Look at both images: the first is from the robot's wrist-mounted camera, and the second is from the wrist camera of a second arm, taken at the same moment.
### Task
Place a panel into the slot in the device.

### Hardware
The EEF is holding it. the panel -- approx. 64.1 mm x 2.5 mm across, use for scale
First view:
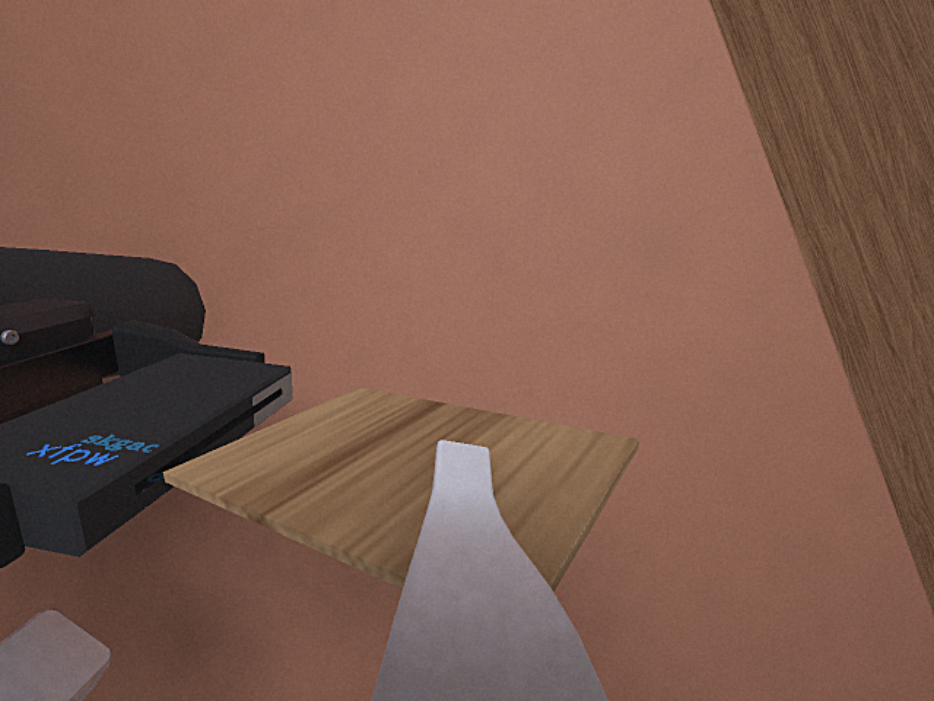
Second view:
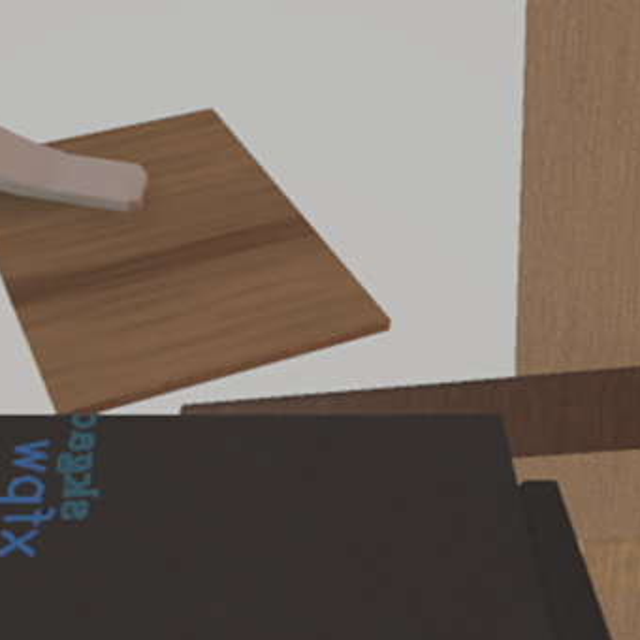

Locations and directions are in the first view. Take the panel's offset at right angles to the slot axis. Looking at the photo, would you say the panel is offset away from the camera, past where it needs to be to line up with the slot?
No

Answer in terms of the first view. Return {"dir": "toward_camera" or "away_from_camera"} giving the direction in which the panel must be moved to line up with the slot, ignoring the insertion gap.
{"dir": "away_from_camera"}

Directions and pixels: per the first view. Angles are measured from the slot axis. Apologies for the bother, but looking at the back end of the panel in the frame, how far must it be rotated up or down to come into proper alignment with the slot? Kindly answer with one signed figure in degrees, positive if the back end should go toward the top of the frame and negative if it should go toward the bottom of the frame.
+5°

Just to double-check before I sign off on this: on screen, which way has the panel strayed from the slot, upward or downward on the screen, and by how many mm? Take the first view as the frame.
Upward, 3 mm

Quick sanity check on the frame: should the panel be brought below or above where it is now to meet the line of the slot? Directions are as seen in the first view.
Below

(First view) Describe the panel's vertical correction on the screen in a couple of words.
Move it down

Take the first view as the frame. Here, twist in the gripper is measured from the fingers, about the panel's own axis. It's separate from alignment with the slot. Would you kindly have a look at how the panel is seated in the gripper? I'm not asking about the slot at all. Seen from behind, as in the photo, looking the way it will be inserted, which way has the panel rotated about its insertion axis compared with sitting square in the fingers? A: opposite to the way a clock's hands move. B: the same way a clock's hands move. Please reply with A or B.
A

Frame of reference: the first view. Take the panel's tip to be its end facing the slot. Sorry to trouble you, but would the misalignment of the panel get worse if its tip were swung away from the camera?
Yes

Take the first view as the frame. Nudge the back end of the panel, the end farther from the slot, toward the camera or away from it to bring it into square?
Away from it

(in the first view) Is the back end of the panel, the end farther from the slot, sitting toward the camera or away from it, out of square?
Toward the camera
